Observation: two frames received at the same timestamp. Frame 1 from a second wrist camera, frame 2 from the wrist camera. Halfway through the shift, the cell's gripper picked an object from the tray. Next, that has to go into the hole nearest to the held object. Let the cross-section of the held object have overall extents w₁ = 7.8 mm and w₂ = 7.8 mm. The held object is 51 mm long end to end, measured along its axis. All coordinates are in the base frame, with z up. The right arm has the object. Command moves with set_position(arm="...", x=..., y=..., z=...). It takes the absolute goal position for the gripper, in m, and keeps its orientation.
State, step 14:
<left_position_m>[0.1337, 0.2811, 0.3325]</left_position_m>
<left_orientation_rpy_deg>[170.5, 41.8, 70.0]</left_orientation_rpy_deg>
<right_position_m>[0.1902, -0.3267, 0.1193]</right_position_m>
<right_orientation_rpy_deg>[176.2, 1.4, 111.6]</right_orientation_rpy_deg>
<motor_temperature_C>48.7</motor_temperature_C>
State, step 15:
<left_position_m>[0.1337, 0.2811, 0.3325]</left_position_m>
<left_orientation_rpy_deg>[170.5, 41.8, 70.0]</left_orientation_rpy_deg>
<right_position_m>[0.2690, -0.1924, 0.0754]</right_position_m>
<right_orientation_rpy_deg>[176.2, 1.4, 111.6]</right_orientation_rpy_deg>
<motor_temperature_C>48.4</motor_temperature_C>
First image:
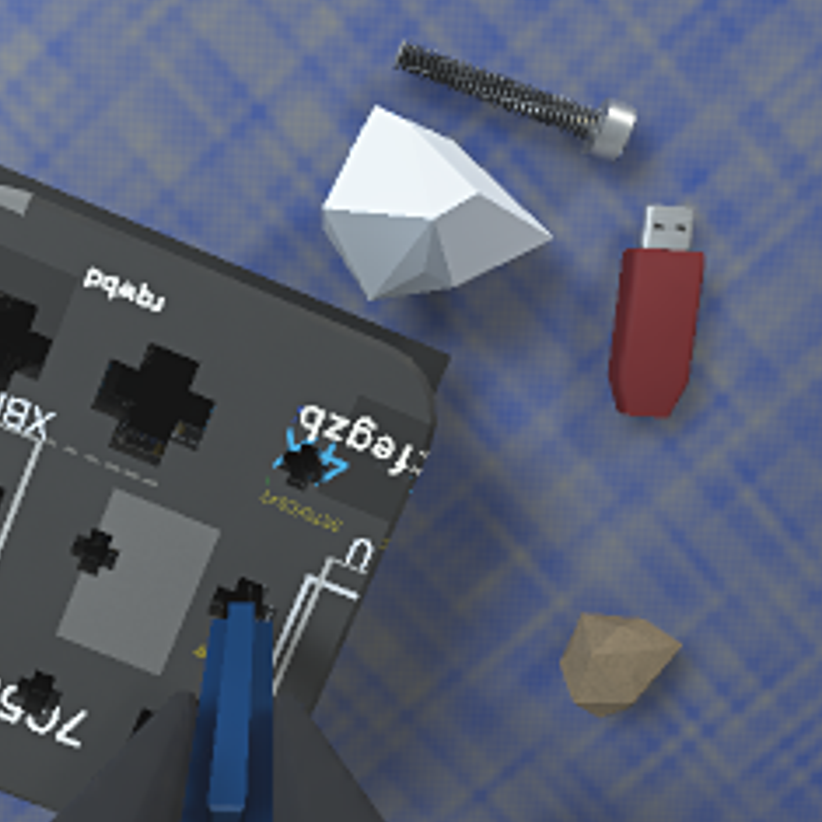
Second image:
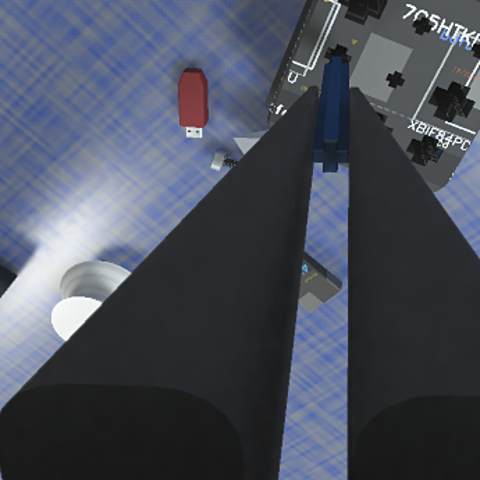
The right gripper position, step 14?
[0.1902, -0.3267, 0.1193]
